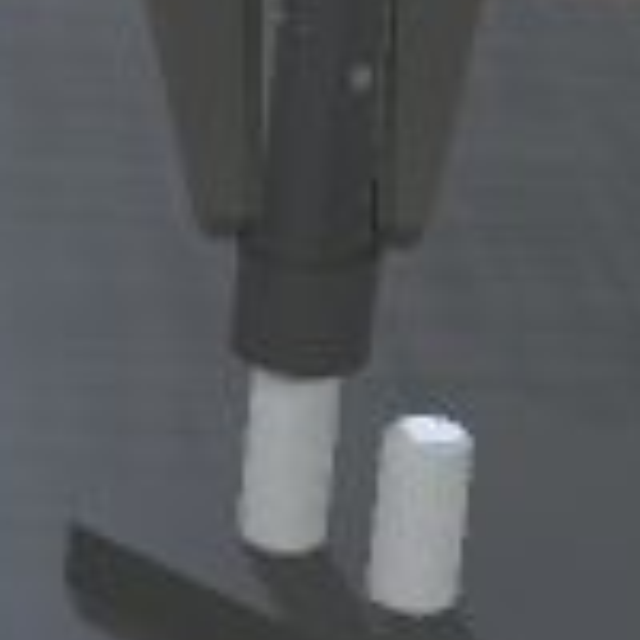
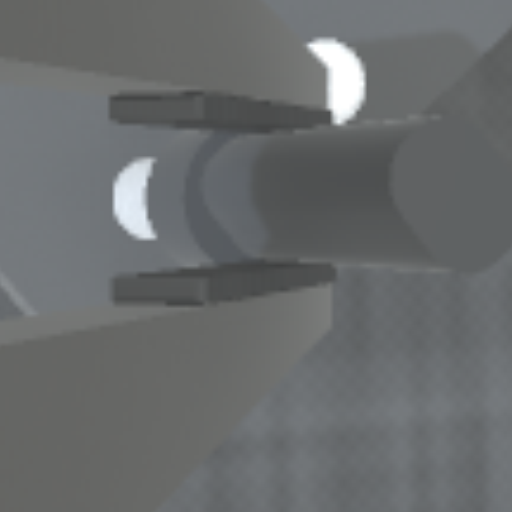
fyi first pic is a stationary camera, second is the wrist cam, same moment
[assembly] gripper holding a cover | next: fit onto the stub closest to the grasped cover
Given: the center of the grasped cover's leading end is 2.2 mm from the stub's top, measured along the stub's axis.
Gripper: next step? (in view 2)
It's lined up and straight, so guide it straight on.
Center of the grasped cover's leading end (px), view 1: [299, 351]
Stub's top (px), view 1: [297, 372]
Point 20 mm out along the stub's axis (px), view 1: [315, 187]
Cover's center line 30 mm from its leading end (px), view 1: [326, 72]
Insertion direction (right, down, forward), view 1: [-0.06, 0.94, 0.32]
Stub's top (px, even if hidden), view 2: [206, 198]
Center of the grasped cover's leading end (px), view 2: [214, 198]
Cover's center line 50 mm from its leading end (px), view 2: [458, 195]
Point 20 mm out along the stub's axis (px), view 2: [284, 197]
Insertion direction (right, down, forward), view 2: [-0.52, -0.01, 0.85]
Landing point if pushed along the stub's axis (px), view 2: [206, 198]
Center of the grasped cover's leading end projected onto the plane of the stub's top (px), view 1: [297, 372]
